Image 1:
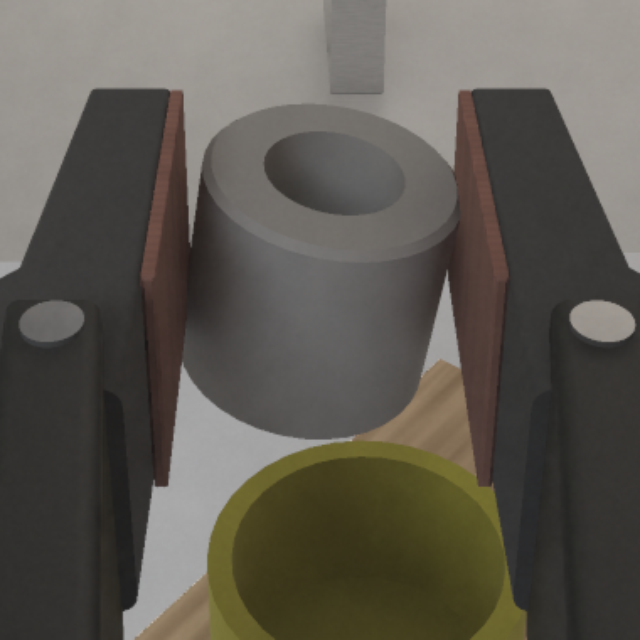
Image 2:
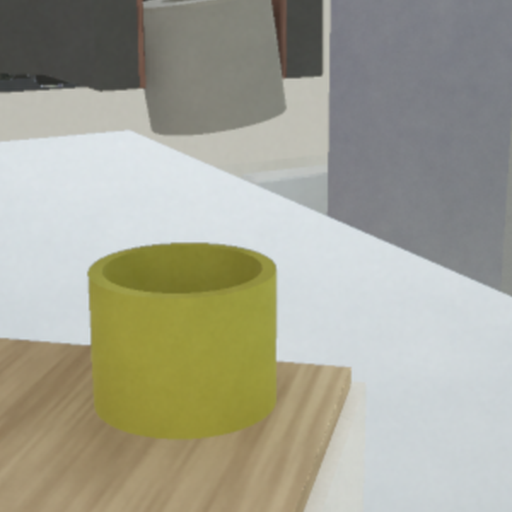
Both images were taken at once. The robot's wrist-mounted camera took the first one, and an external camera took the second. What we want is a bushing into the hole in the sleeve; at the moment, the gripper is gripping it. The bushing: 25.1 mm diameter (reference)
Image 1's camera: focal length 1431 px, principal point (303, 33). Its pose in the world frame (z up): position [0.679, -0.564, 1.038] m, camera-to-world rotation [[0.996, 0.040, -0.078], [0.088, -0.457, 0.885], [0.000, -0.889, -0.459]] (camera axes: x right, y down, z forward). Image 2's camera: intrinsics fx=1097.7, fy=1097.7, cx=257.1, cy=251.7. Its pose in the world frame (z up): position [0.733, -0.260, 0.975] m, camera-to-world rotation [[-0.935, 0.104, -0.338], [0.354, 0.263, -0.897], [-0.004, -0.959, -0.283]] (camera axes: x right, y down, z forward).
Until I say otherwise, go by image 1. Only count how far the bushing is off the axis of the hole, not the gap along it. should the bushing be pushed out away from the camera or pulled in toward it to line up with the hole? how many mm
pulled in toward the camera, 0.9 mm

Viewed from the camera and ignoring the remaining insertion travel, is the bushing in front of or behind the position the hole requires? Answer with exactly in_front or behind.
behind

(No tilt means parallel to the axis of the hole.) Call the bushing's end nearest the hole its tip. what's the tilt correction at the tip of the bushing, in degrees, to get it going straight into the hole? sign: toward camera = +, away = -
+1.8°

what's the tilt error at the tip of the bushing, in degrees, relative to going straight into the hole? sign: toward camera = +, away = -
-1.8°

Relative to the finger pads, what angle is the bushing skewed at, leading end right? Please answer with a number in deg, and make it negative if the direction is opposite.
-8.4
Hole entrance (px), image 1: (367, 555)
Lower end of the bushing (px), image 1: (300, 348)
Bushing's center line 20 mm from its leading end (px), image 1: (331, 189)
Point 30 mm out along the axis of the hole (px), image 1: (374, 340)
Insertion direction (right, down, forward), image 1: [0.00, 0.89, 0.46]
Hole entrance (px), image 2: (182, 268)
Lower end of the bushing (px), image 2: (218, 118)
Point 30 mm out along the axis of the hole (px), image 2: (178, 109)
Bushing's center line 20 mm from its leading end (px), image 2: (200, 7)
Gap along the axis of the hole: 28.0 mm
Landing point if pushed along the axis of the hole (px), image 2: (220, 264)
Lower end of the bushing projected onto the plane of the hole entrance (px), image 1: (301, 546)
